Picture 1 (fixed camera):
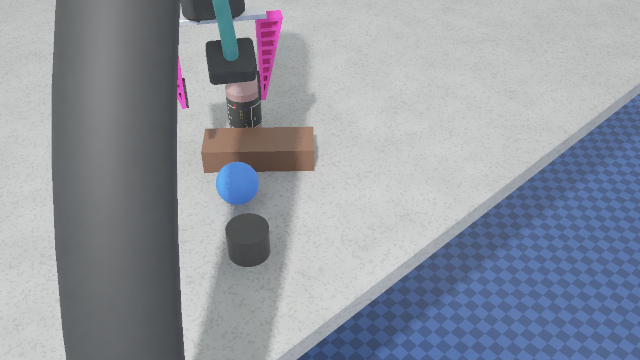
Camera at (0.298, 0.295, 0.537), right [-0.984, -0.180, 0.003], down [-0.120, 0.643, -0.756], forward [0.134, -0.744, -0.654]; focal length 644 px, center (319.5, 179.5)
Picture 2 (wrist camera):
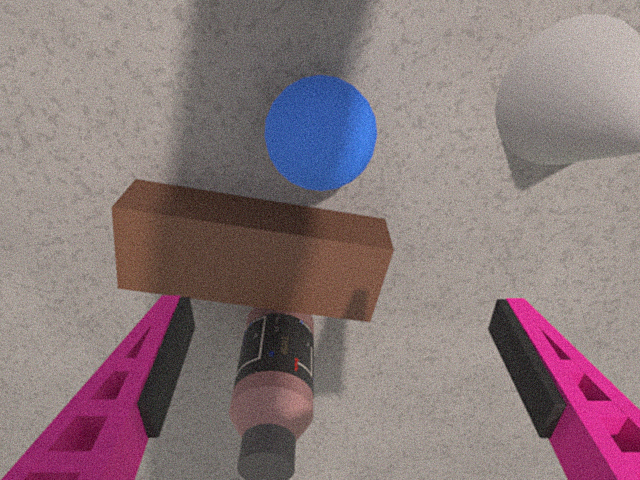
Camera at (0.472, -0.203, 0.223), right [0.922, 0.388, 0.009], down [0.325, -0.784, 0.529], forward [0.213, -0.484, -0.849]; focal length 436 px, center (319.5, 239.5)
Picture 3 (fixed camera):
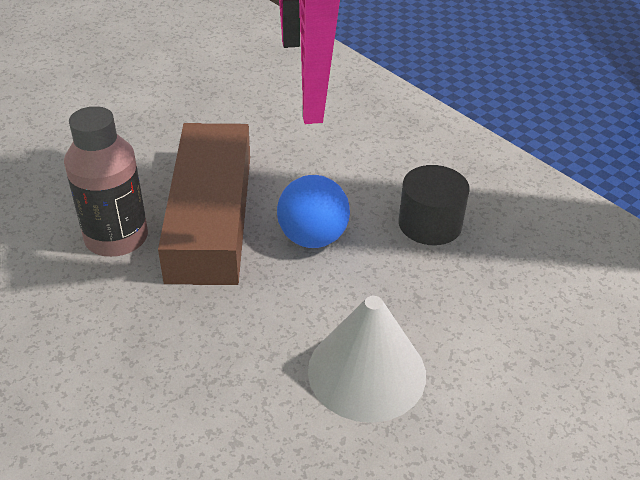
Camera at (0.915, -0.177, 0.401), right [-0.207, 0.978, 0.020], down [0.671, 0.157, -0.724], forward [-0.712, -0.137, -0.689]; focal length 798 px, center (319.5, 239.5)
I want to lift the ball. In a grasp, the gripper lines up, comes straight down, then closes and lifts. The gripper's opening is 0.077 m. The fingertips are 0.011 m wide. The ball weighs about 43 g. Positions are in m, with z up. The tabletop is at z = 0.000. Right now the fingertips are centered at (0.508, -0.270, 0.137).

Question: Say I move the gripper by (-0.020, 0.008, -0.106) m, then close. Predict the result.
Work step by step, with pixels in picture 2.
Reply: Open fingertips: (210, 125) and (383, 128)
Their height above the table: 0.032 m
Way in: clear.
The fingers overlap it by 0.020 m from their tips.
Width at the pads: 0.049 m
Once gripped, the pads press on it about 10° from head-on.
Weight: about 43 g
Center of mass: (320, 134), 0.005 m horizontally from the middle of where it's gripped
The pads can hold that.
Answer: It's held firmly, and lifts cleanly.

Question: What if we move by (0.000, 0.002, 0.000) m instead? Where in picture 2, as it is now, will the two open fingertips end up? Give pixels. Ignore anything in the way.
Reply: (195, 305) and (496, 307)

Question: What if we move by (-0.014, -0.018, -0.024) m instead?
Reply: (152, 287) and (395, 289)

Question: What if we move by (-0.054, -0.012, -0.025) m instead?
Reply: (22, 231) and (286, 234)

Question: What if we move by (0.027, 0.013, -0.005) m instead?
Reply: (310, 295) and (598, 297)
